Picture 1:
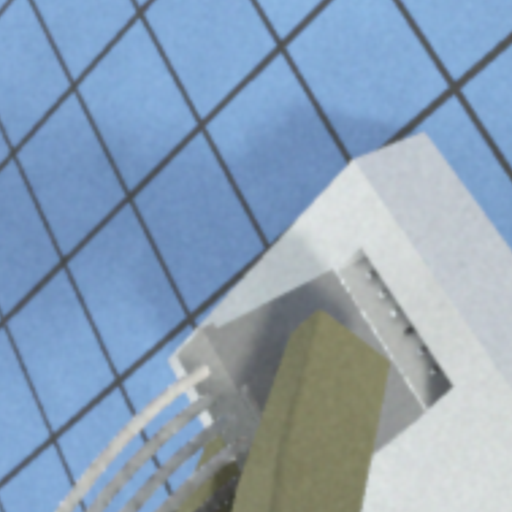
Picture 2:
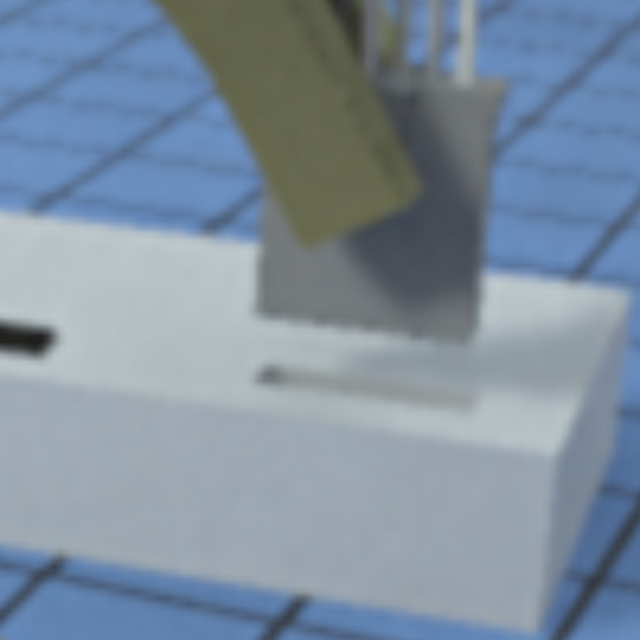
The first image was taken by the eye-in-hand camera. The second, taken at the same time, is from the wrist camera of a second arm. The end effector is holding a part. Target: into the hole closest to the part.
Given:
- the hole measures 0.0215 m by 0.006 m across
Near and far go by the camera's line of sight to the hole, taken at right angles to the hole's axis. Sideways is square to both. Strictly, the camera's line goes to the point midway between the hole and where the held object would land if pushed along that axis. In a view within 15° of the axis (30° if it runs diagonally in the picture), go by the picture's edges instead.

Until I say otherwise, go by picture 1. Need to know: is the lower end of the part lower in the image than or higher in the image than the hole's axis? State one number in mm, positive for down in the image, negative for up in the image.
0.6
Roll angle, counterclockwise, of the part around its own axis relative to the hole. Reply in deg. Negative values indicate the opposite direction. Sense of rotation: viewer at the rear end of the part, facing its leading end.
0
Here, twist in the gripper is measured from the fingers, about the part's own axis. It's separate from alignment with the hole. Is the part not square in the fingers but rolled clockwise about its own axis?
No
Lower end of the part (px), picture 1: [367, 348]
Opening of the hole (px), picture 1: [393, 326]
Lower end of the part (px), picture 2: [365, 323]
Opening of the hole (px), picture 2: [367, 388]
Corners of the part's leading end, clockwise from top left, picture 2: [266, 301], [479, 329], [468, 346], [253, 317]
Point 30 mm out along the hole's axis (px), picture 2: [391, 91]
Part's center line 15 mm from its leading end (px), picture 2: [377, 175]
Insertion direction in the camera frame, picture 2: [-0.01, 0.94, 0.34]
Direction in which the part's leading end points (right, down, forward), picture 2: [-0.01, 0.94, 0.34]
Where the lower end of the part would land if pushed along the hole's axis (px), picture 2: [360, 387]
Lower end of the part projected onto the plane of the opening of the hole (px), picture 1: [396, 330]
